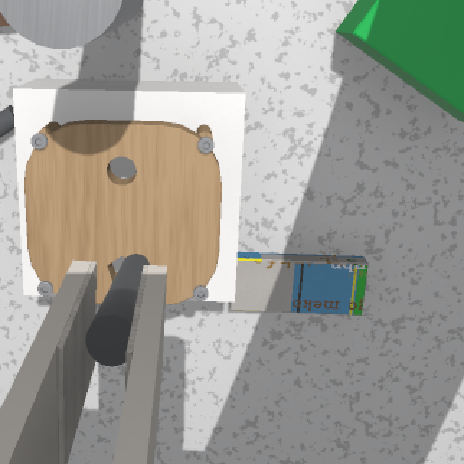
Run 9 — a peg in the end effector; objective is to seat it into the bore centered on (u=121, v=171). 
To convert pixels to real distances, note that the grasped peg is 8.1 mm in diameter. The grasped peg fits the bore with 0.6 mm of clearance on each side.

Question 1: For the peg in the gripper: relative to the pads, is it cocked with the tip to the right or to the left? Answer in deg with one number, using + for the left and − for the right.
2

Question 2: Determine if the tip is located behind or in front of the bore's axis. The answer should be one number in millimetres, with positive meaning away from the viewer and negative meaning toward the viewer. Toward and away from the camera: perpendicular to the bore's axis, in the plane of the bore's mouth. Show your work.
Tip at (135, 268), bore at (121, 171)
Gap along the axis ≈ 22.0 mm
Pushed straight in, it lands at (141, 239)
Its miss has a component of 60.3 px away from the viewer
Scale that way ≈ 3.04 px/mm
Offset = 60.3 / 3.04 = 19.8 mm
Answer: 19.8

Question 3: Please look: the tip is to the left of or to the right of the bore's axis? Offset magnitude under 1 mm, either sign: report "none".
Right

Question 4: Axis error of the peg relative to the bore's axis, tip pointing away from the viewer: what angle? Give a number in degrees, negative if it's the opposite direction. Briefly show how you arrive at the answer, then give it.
If it were straight, the peg would be seen about 25° from end-on
It's seen about 9° from end-on
Its tail end leans 25 - 9 = 16° toward the viewer, so its tip points away from the viewer
Answer: 16
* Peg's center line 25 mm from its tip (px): (130, 284)
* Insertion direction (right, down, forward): [0.04, -0.26, 0.96]
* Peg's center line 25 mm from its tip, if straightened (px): (127, 311)
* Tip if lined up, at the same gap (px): (113, 191)
